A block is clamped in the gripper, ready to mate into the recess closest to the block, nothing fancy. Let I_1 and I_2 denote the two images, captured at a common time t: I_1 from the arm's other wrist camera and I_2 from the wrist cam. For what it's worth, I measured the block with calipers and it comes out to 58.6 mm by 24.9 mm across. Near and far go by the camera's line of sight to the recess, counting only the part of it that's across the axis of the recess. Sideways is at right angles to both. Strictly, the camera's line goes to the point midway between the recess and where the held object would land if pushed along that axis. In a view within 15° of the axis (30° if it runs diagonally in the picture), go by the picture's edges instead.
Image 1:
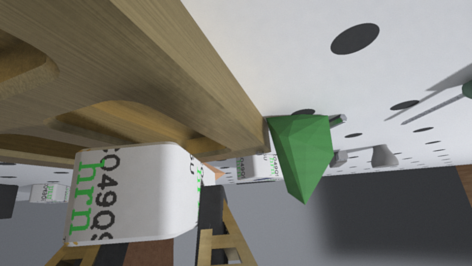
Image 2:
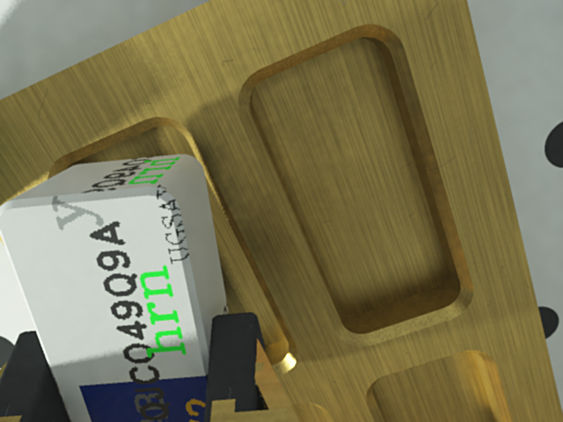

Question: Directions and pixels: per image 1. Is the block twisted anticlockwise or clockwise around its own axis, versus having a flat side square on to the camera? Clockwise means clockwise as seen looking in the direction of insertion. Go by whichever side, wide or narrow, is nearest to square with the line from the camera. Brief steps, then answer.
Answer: Across its leading end, its midline runs from (137, 167) to (200, 162)
Square to the camera, that would run from (133, 165) to (201, 164)
So it's rolled about 21° anticlockwise
Answer: Anticlockwise

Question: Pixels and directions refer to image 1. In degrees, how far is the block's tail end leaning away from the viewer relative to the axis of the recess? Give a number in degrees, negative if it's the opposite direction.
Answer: 0

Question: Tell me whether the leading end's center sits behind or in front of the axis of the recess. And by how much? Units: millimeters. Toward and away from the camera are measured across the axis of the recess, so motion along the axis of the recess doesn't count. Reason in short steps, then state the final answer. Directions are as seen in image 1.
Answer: Image 1: leading end at (168, 164), recess at (164, 142)
Image 2: leading end at (164, 301), recess at (182, 277)
Let g be the gap along the axis, d the offset away from image 1's camera, and s the offset to the right in image 1
s ≈ 1.5 mm
In image 1 it looks 8.0 mm out along the axis: 0.96 g + 0.28 d = 8.0
In image 2 it looks 5.7 mm out along the axis: 0.54 g - 0.83 d + 0.15 s = 5.7
Solving: g = 8.6 mm, d = -1.0 mm
Answer: In front, 1.0 mm

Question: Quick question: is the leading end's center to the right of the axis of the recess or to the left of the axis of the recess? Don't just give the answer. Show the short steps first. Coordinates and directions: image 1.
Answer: Leading end at (168, 164), recess at (164, 142)
Gap along the axis ≈ 8.7 mm
Pushed straight in, it lands at (169, 141)
Its miss has a component of 4.3 px to the right
Scale that way ≈ 2.83 px/mm
Offset = 4.3 / 2.83 = 1.5 mm
Answer: Right

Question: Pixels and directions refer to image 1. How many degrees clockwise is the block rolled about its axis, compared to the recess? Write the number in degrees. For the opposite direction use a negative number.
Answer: +17
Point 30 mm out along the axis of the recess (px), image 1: (162, 230)
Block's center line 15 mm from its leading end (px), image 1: (167, 209)
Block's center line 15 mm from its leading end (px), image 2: (141, 352)
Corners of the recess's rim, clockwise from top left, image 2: (47, 174), (173, 119), (295, 363), (189, 398)
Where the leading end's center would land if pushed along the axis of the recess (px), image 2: (175, 279)

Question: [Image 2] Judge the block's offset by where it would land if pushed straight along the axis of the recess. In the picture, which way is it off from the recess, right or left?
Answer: left
